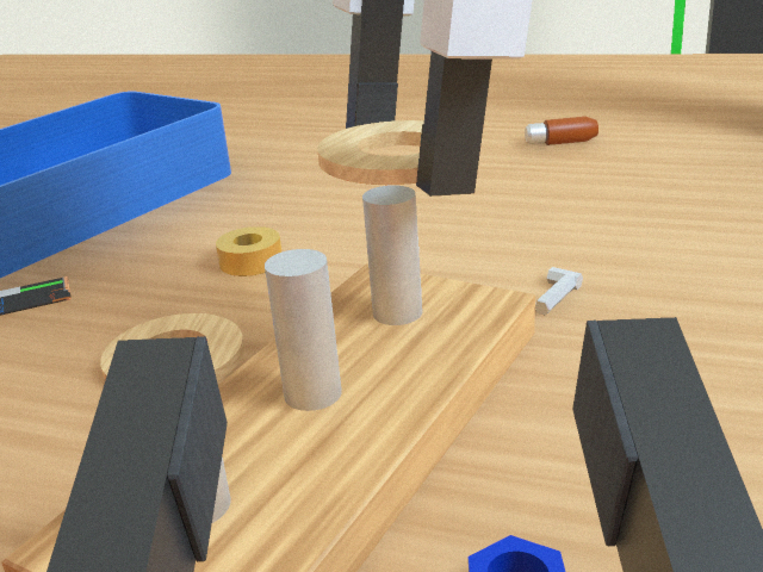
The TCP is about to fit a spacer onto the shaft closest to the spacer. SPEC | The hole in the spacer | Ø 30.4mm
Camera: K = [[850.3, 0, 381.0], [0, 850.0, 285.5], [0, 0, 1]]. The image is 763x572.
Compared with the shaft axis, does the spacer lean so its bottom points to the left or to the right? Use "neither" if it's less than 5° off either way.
neither

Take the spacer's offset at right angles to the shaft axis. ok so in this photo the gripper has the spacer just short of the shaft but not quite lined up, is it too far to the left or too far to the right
too far to the right

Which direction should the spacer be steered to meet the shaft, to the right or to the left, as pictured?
It should be steered to the left.

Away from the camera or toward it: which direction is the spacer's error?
Away from the camera.

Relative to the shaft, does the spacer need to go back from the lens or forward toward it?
Forward toward the lens, 1.9 mm.

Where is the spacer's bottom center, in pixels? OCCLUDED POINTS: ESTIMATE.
(398, 157)

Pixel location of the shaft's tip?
(388, 194)

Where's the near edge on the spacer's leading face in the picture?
(400, 184)

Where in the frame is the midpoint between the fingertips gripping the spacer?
(403, 159)

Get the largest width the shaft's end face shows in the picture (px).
53

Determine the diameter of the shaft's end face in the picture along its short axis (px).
19

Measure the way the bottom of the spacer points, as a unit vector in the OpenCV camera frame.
[0.05, 0.89, 0.45]

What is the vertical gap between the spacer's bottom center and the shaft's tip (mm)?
13.9

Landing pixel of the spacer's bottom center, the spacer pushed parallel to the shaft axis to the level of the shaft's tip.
(400, 192)

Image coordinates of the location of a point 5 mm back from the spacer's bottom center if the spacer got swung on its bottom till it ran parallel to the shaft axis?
(397, 144)
